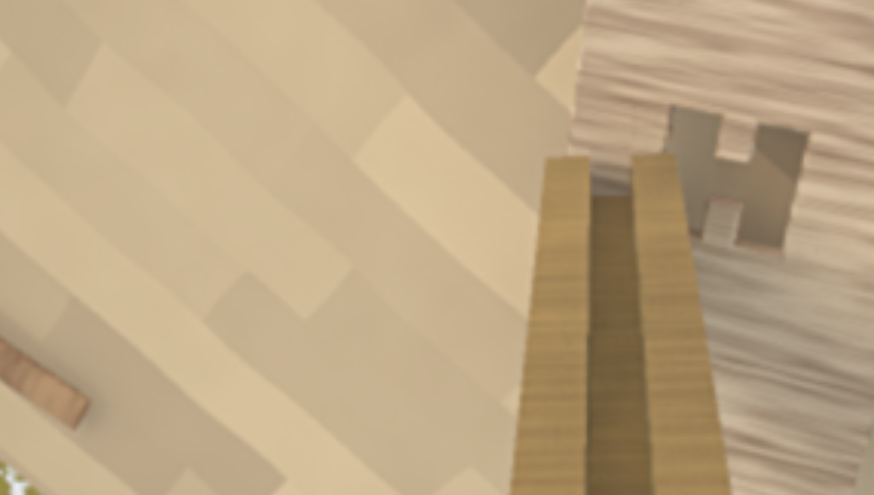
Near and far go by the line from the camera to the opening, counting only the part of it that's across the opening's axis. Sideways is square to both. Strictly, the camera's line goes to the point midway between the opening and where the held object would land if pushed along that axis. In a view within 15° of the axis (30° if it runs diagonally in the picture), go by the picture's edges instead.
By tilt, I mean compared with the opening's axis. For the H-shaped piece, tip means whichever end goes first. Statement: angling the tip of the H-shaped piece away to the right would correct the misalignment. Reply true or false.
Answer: true
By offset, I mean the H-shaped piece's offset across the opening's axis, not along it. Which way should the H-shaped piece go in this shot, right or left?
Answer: It should go right.
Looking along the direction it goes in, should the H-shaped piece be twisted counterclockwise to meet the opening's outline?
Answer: No.
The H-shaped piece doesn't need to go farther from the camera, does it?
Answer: No, it doesn't.
